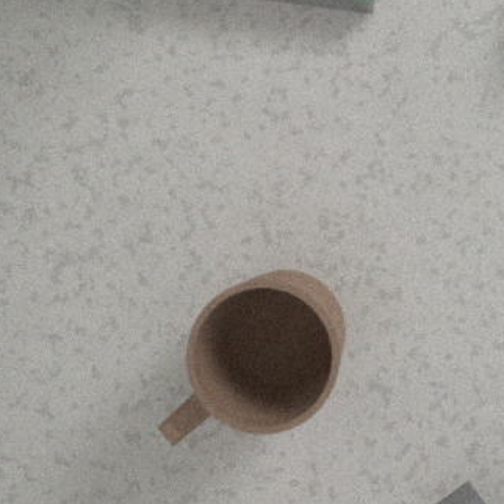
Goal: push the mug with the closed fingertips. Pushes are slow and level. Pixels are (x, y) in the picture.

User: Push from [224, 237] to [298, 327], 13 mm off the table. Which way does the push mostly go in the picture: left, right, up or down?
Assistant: down

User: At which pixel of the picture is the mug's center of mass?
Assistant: [267, 348]

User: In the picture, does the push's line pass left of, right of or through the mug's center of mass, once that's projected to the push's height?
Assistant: Right of it

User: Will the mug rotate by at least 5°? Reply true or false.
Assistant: true
